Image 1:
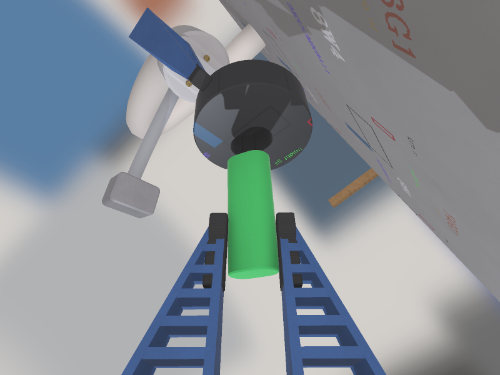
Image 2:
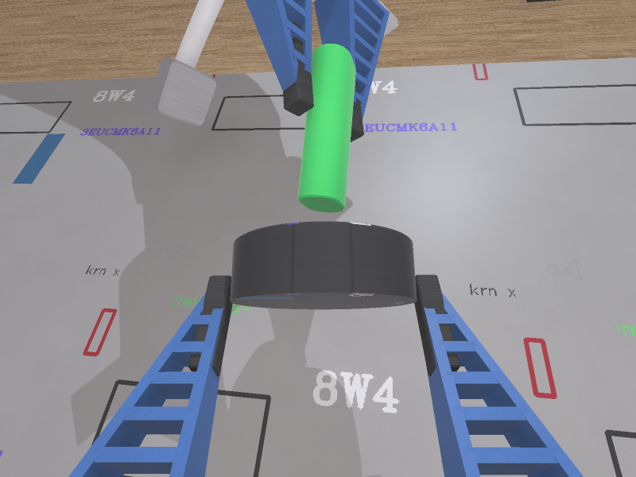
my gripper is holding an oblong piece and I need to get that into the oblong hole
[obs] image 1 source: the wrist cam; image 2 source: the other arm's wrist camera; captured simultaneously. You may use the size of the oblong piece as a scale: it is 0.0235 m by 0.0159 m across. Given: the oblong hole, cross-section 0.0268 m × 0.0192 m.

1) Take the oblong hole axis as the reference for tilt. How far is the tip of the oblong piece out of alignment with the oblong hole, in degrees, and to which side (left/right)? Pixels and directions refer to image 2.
5 degrees, left

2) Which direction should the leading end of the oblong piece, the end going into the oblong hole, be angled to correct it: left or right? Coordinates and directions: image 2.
right

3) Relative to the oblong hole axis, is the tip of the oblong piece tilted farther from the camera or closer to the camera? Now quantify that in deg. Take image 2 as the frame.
5° farther

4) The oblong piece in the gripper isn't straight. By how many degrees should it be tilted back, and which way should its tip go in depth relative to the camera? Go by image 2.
5°, tip toward the camera

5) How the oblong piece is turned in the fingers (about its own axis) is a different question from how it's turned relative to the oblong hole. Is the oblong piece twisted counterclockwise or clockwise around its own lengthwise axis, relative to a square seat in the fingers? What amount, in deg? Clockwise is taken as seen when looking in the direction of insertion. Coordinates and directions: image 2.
25° counterclockwise

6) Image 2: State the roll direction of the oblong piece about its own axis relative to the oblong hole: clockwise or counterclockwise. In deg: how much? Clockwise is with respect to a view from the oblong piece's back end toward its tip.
18° clockwise

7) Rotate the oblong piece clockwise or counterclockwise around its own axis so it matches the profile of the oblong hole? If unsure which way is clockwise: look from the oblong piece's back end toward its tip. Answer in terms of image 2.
Counterclockwise
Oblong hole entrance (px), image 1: (251, 142)
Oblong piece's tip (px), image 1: (248, 159)
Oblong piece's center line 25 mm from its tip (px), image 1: (250, 201)
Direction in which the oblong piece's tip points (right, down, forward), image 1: [-0.04, -0.87, 0.49]
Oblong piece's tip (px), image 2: (321, 205)
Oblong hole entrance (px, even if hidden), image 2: (331, 244)
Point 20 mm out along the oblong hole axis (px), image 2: (330, 194)
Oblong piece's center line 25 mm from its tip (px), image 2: (327, 144)
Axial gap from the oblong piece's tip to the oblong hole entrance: 15.5 mm
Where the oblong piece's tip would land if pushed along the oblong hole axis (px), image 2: (322, 244)
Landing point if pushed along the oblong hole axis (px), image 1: (247, 140)
